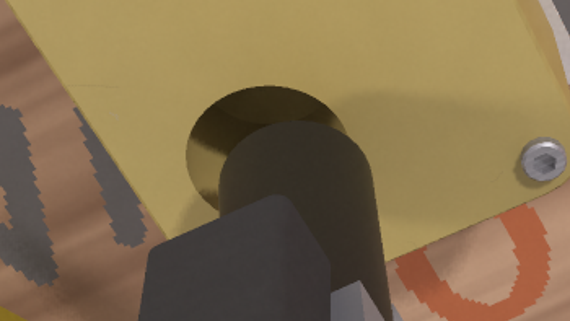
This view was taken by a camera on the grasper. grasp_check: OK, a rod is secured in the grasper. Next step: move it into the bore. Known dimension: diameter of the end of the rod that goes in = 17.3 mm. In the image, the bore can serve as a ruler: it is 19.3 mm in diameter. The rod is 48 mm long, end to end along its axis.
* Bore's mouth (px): [268, 157]
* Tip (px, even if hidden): [295, 177]
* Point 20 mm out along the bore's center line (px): [268, 256]
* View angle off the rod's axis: 33°
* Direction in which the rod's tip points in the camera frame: [-0.11, -0.50, 0.86]
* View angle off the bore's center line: 32°
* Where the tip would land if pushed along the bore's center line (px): [294, 145]
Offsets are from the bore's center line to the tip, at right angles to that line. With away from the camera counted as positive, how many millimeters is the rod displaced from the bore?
-1.5 mm
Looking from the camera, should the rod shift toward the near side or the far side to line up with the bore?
Far side
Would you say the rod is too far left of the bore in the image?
No
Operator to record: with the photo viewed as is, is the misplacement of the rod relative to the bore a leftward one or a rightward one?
Rightward
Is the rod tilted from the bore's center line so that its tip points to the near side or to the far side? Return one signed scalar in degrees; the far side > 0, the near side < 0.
0
